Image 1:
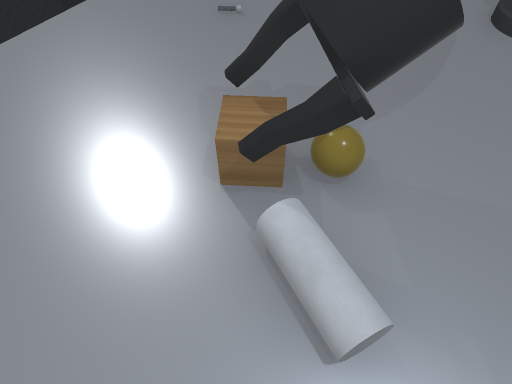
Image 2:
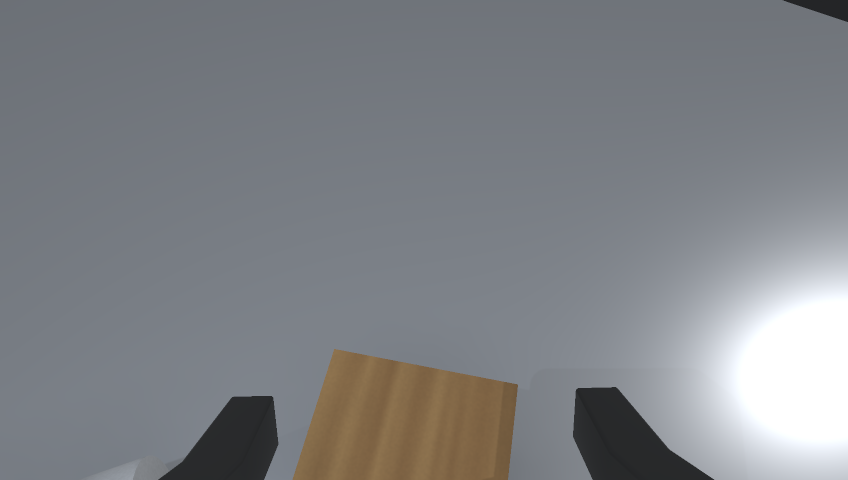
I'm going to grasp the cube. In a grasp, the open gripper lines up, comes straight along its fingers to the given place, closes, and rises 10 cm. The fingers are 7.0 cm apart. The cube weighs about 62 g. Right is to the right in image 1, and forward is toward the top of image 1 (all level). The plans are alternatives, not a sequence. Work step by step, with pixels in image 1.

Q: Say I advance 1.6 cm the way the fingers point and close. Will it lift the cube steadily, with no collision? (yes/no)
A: Open fingertips: [216, 95] and [226, 160]
Their height above the table: 3.8 cm
Way in: clear.
The fingers overlap it by 2.2 cm from their tips.
Width at the pads: 5.0 cm
Once gripped, the pads press on it about 10° from head-on.
Weight: about 62 g
Center of mass: [253, 141]
The pads can hold that.
Answer: yes

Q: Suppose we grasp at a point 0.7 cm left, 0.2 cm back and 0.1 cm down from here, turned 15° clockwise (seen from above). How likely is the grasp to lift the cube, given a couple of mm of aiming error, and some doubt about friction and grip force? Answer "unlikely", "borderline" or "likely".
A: Open fingertips: [220, 151] and [234, 85]
Their height above the table: 4.7 cm
Way in: clear.
The fingers overlap it by 0.8 cm from their tips.
Width at the pads: 4.6 cm
Once gripped, the pads press on it head-on.
Weight: about 62 g
Center of mass: [253, 141]
The pads can hold that.
Answer: likely

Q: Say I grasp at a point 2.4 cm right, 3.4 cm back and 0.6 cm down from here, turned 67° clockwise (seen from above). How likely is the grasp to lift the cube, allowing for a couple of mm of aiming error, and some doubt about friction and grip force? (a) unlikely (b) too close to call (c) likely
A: Open fingertips: [226, 174] and [315, 133]
Their height above the table: 4.2 cm
Way in: clear.
The fingers overlap it by 0.3 cm from their tips.
They meet a corner or a slope.
That's too steep for friction to hold.
Answer: a

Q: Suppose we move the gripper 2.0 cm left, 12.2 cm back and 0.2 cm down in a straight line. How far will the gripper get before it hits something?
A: Path of the gripper's tip: [237, 112] to [190, 274]
Height above the table: 4.8 cm to 4.6 cm
After 1.5 cm, a finger hits the cube at [229, 95].
Answer: About 1.5 cm

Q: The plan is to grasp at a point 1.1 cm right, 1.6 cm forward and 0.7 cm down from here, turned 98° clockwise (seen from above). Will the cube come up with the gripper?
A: Open fingertips: [205, 107] and [300, 105]
Their height above the table: 4.1 cm
Way in: clear.
The fingers overlap it by 1.7 cm from their tips.
Width at the pads: 4.8 cm
Once gripped, the pads press on it head-on.
Weight: about 62 g
Center of mass: [253, 141]
The pads can hold that.
Answer: Yes
